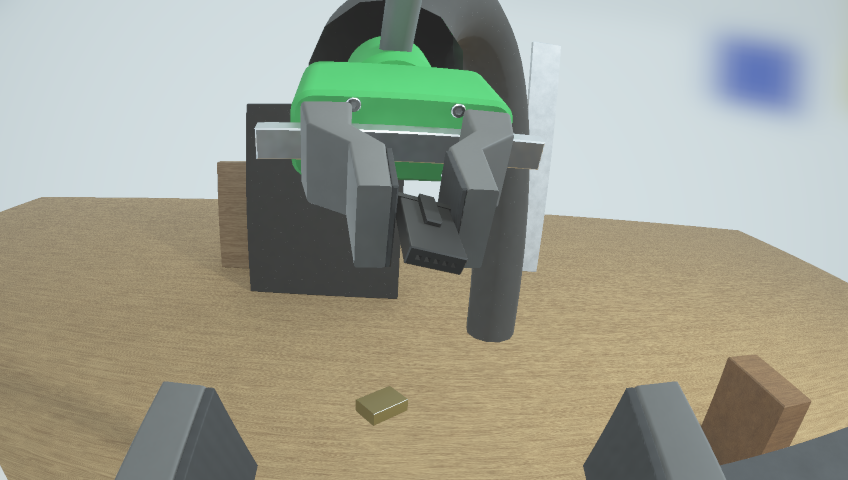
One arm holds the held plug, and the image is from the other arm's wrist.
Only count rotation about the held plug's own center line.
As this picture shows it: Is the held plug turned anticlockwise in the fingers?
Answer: no
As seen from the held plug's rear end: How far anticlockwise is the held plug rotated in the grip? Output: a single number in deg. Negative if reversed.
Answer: 14.0
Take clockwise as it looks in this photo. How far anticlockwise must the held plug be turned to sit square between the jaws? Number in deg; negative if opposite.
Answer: 14.0
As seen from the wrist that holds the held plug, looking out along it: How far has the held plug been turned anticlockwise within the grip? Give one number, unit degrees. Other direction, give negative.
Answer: 14.0
